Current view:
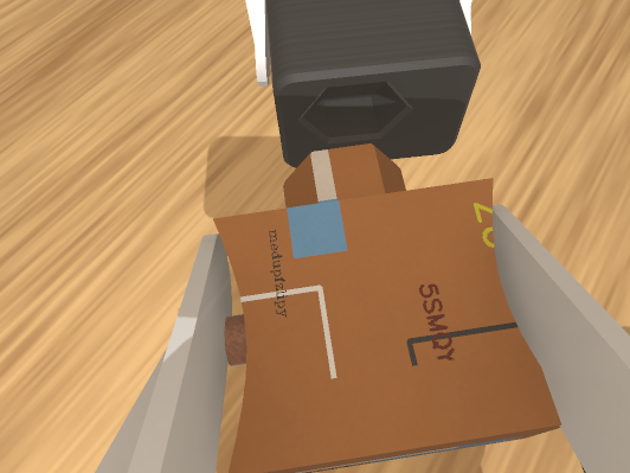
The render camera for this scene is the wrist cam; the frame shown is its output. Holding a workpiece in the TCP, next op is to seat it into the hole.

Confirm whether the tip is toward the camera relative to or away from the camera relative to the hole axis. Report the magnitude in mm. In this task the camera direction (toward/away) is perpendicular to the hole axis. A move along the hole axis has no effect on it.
Toward, 9.9 mm

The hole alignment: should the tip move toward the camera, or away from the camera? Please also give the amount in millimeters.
Away, 9.9 mm

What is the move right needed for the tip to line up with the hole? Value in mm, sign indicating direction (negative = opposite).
4.5

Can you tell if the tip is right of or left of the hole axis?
Left

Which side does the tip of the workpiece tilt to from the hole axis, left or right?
Left

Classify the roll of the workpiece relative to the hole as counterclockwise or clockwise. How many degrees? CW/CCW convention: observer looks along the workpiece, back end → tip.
0.0°
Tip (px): (341, 172)
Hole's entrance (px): (355, 115)
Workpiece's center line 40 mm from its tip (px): (389, 419)
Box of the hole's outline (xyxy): [305, 85, 405, 140]
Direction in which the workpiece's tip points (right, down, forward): [-0.13, -0.83, 0.54]
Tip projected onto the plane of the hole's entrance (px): (329, 91)
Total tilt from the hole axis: 2.5°
